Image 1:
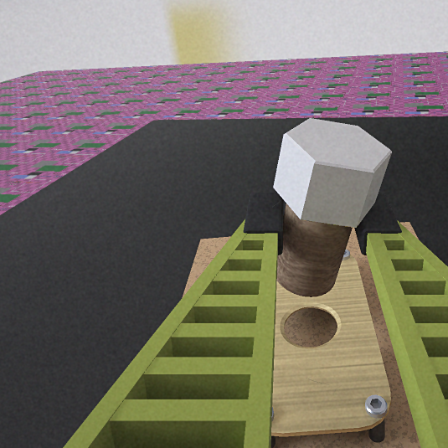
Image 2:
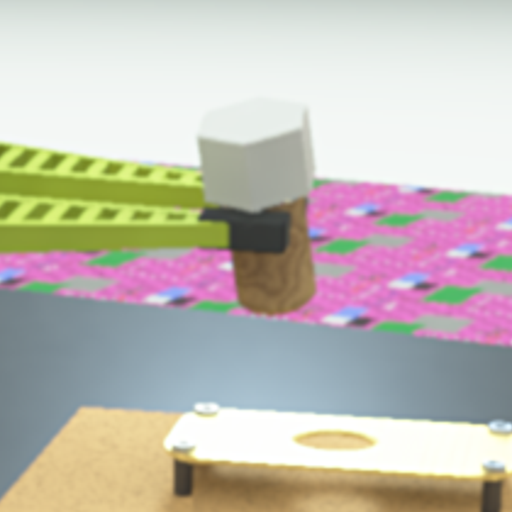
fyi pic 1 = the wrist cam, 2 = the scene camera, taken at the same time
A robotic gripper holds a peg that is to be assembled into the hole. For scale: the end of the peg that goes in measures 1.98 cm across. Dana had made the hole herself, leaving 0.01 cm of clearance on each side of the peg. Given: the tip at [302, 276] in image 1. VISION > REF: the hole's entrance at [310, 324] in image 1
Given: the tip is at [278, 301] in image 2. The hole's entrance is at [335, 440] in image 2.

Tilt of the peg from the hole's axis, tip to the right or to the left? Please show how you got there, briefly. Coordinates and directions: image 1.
Tip at [302, 276]
30 mm back along its center line: [323, 198]
If it were straight, that would be at [294, 190]
The difference has a component of 27.8 px to the right
At about 3.54 px/mm, that's 27.8 / 3.54 = 7.9 mm
Its rear end leans asin(7.9 / 30) = 15° that way, so its tip points to the left
So: Left

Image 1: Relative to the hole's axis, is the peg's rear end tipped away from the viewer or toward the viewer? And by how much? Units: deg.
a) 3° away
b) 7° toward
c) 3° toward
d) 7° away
b

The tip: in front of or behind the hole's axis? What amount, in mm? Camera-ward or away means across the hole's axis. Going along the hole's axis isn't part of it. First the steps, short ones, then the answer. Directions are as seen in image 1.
Image 1: tip at [302, 276], hole at [310, 324]
Image 2: tip at [278, 301], hole at [335, 440]
Let g be the gap along the axis, d the offset away from image 1's camera, and s the offset to the right in image 1
s ≈ -1.0 mm
In image 1 it looks 13.9 mm out along the axis: 0.72 g + 0.69 d = 13.9
In image 2 it looks -15.3 mm across the axis (right is positive): 1.0 d - 0.09 s = -15.3
Solving: g = 34.1 mm, d = -15.4 mm
So: In front, 15.4 mm

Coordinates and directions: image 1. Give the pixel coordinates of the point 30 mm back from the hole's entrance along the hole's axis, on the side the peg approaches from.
[304, 257]

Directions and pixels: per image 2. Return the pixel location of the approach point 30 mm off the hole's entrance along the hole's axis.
[339, 321]

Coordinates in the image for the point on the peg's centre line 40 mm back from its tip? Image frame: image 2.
[256, 150]

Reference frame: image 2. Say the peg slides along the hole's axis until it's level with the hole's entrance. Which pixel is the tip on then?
[274, 435]

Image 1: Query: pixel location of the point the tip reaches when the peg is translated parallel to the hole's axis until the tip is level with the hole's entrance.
[310, 358]

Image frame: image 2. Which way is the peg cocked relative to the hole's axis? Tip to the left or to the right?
Right
